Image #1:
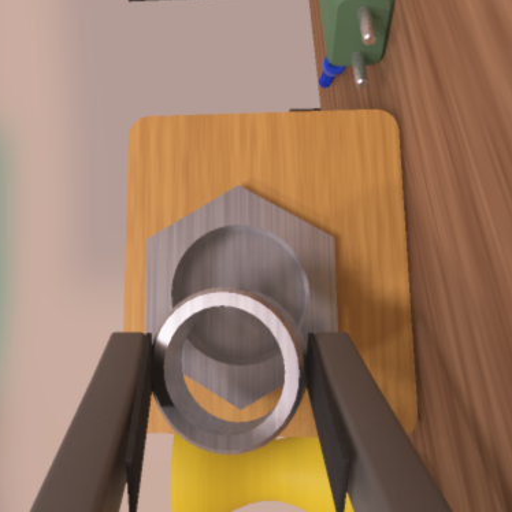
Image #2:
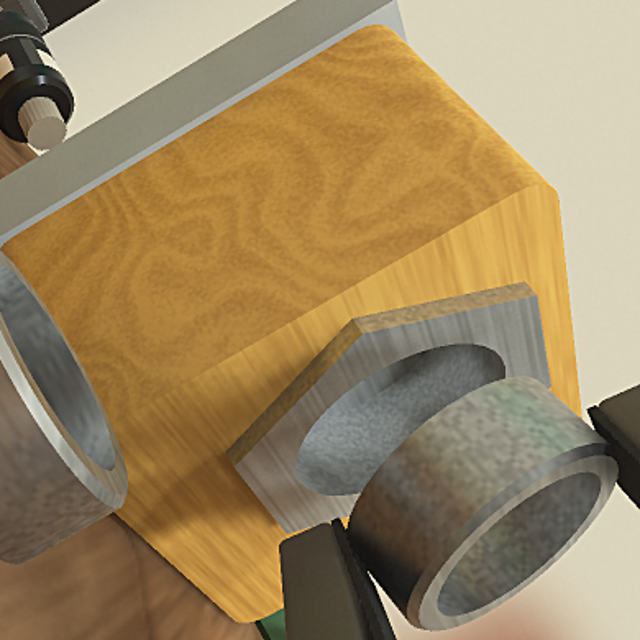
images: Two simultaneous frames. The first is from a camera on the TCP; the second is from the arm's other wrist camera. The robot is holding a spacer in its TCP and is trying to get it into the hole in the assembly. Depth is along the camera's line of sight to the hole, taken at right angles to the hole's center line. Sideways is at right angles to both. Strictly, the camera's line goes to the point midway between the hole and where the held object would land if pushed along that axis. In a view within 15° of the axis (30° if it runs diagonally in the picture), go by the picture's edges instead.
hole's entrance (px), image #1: (239, 293)
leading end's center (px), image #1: (235, 361)
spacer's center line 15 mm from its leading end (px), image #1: (223, 369)
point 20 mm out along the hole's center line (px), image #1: (236, 294)
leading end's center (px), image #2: (448, 471)
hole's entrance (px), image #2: (401, 424)
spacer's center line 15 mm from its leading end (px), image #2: (518, 545)
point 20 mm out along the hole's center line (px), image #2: (463, 515)
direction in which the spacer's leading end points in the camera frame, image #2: [-0.46, -0.58, 0.67]
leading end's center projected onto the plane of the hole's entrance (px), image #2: (385, 378)
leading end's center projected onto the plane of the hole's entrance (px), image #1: (238, 353)
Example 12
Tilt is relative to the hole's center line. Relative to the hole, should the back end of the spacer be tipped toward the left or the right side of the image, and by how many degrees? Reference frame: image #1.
Toward the right side, 8.9 degrees
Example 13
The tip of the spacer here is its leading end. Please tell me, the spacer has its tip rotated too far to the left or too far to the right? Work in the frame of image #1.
Too far to the right.
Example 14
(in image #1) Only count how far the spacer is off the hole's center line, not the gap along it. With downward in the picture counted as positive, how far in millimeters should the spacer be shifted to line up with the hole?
-18.0 mm
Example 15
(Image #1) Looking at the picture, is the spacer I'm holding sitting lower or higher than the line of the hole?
lower
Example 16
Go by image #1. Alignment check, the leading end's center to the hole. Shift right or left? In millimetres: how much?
right, 0.5 mm
